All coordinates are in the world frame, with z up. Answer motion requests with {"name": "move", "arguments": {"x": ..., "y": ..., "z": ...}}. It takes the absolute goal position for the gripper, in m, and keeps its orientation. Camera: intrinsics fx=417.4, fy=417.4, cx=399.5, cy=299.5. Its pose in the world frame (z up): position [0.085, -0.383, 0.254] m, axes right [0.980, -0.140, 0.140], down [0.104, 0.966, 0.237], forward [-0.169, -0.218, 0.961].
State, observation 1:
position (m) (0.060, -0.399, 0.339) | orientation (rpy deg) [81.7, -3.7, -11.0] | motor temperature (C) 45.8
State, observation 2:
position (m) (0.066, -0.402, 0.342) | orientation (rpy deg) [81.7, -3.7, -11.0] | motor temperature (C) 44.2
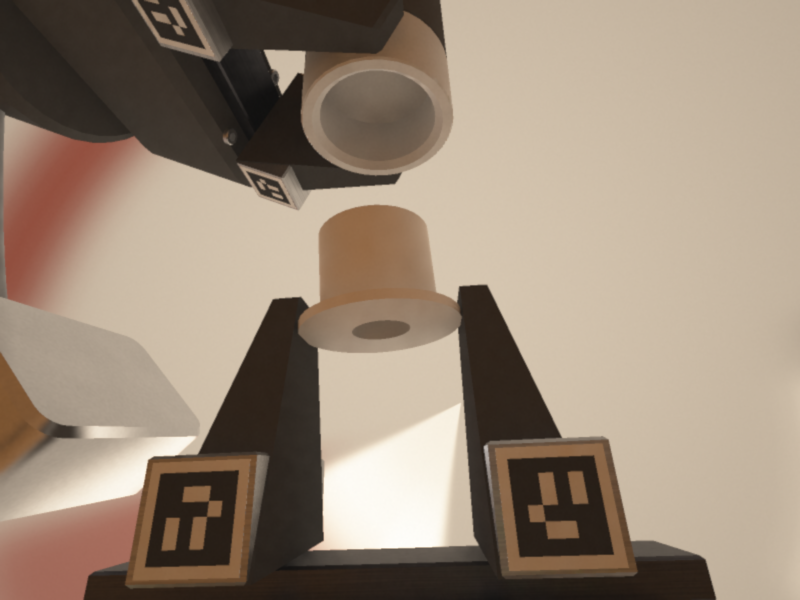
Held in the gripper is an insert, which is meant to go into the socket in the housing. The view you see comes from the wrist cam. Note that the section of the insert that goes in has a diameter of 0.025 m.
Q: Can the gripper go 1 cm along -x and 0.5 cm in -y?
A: {"name": "move", "arguments": {"x": 0.056, "y": -0.407, "z": 0.342}}
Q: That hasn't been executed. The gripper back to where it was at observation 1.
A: {"name": "move", "arguments": {"x": 0.060, "y": -0.399, "z": 0.339}}
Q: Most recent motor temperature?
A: 44.2 C
